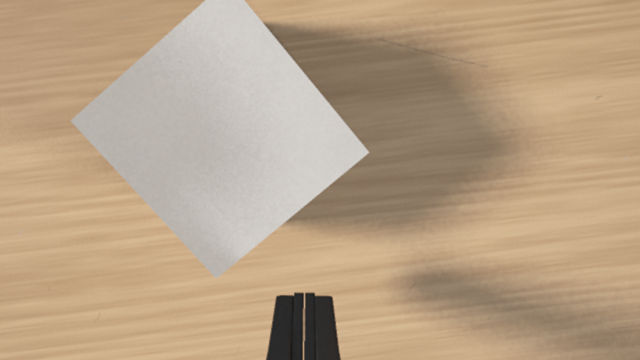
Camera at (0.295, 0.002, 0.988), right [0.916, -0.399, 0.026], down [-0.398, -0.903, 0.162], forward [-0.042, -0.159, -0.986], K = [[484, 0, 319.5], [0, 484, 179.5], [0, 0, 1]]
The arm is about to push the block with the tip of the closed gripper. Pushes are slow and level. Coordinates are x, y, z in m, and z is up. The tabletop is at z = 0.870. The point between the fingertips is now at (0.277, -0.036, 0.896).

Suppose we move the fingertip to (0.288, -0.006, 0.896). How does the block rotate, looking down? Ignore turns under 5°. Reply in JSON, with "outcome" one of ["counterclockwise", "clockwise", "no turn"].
{"outcome": "counterclockwise"}
